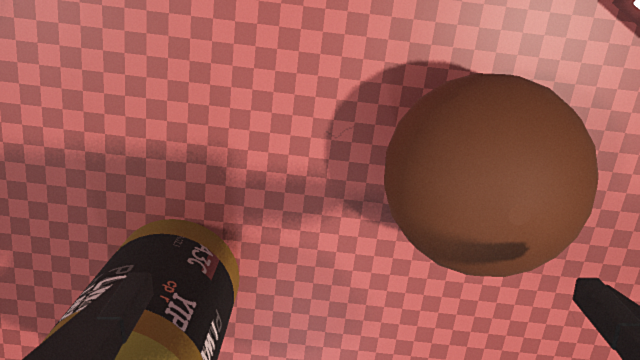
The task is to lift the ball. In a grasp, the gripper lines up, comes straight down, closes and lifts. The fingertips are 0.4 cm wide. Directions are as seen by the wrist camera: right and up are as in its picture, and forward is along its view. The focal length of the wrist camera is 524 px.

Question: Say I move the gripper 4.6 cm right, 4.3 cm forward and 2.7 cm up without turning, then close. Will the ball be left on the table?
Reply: No.

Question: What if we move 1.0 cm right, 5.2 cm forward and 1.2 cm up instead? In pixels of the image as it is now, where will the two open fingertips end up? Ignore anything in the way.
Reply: (226, 222) and (530, 225)

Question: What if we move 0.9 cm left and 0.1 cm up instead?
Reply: (116, 280) and (536, 285)

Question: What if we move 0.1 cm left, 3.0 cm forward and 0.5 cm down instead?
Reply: (181, 281) and (526, 285)

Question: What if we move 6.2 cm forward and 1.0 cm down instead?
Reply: (205, 276) and (493, 280)
